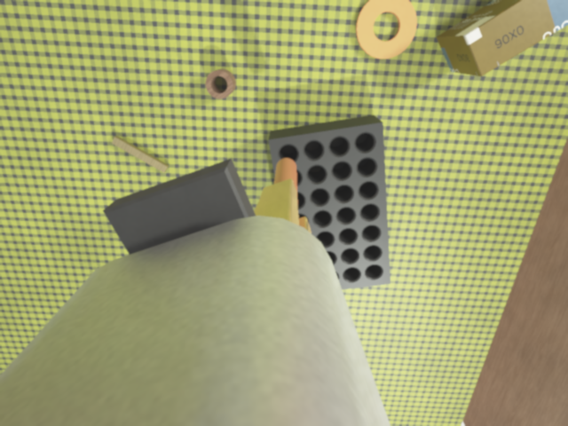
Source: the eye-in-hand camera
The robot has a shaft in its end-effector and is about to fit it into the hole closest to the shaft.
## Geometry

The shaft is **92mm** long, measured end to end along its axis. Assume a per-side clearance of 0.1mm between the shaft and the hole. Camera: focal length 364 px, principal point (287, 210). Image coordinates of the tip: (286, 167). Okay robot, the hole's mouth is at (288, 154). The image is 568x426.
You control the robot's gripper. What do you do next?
Shift the shaft 1 mm to the right. Then push it straight in.
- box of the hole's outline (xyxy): [279, 145, 297, 163]
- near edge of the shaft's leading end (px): (286, 158)
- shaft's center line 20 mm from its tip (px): (285, 177)
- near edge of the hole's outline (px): (288, 145)
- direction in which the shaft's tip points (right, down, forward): [0.01, -0.43, 0.90]
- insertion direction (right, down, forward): [0.01, -0.41, 0.91]
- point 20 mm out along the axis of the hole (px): (288, 161)
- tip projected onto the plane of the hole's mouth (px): (286, 154)
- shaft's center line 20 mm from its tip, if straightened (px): (286, 177)
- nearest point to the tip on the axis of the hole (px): (288, 167)
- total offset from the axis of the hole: 1 mm
